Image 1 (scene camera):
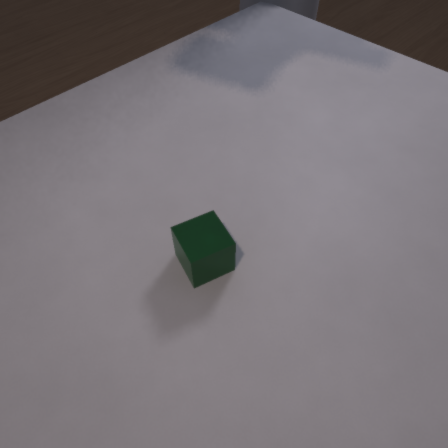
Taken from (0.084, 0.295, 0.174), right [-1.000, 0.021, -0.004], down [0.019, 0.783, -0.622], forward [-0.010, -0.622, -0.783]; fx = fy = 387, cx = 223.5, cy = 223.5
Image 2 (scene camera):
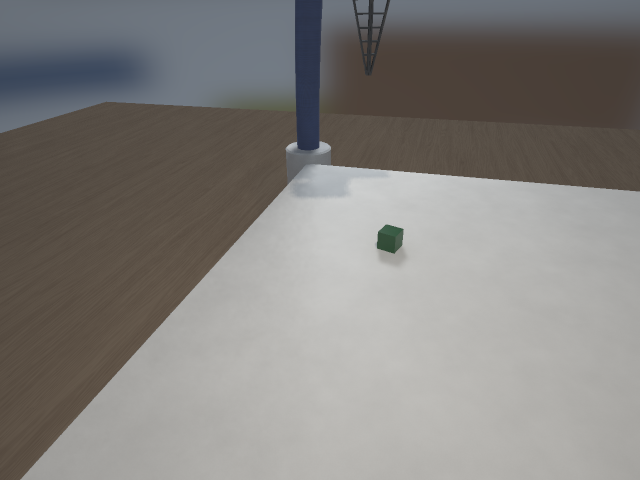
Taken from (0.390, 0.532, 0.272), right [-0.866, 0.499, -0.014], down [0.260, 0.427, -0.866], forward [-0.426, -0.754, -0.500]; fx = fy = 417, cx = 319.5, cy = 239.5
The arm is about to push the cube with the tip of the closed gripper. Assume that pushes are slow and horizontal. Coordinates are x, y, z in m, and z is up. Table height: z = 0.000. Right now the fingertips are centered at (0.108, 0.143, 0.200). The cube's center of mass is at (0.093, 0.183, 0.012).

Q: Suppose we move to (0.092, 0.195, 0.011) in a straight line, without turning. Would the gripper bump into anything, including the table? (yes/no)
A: yes
